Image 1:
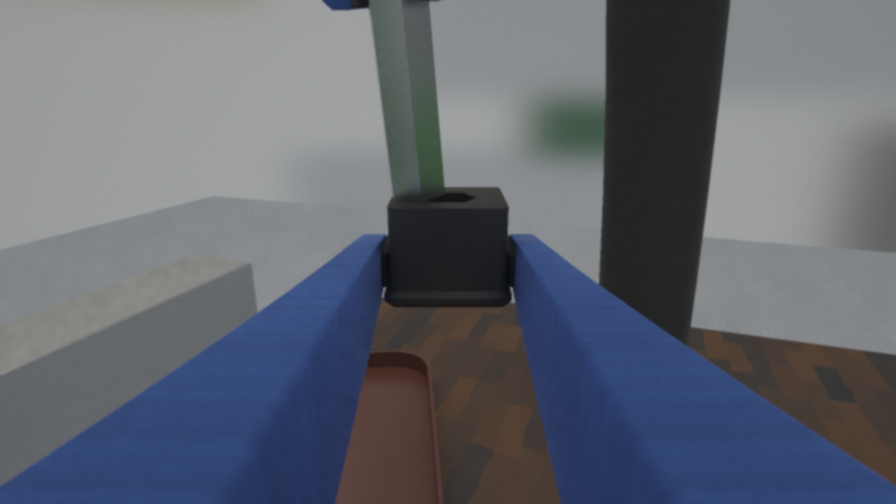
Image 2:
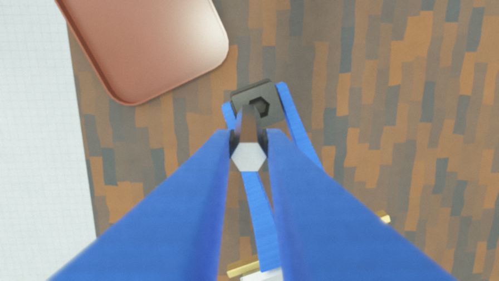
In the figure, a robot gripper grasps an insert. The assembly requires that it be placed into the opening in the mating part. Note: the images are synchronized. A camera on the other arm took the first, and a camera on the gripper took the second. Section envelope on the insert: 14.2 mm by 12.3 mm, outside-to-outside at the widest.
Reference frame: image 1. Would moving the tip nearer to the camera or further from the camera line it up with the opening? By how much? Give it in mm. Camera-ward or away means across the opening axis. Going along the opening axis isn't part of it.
0.9 mm further

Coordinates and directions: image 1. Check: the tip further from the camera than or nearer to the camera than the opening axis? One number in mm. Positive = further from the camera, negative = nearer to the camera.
-0.9

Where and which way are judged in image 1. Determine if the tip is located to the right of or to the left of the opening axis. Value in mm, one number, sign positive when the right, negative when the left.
-7.4

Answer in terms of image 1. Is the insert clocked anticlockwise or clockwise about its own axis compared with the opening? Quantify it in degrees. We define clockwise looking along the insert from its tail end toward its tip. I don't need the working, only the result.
20° clockwise

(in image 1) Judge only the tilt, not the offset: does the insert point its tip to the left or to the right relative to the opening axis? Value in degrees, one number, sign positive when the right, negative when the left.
5

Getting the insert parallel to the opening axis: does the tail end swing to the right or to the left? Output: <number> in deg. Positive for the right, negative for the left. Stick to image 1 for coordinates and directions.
5

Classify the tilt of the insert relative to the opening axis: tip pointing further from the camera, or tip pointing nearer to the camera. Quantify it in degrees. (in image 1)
5° further

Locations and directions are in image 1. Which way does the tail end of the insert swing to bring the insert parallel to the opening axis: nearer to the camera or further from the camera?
Further

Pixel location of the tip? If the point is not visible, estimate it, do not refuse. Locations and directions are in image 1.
(417, 193)

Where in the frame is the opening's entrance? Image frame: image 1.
(447, 196)

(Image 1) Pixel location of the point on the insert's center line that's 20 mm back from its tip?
(409, 109)

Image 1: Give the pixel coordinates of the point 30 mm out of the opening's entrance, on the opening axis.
(447, 67)

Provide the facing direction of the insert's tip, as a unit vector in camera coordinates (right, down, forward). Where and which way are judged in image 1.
[0.08, 0.92, 0.39]

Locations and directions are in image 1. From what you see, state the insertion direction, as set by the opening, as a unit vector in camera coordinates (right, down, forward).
[0.00, 0.95, 0.31]

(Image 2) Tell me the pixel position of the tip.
(248, 114)

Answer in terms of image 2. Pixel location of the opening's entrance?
(258, 108)

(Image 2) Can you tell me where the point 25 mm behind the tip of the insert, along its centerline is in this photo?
(248, 125)

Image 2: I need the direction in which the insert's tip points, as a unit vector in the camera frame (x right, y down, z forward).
[-0.01, -0.34, 0.94]

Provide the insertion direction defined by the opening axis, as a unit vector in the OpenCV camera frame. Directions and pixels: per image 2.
[-0.05, -0.23, 0.97]

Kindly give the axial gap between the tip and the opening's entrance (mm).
1.0

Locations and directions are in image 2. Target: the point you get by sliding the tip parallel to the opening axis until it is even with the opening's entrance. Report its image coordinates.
(248, 114)

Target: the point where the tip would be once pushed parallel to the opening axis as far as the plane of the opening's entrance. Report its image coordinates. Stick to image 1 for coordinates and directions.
(417, 197)

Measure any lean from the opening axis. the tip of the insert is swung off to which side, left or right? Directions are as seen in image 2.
right

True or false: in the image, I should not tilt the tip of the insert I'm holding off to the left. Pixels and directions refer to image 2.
False
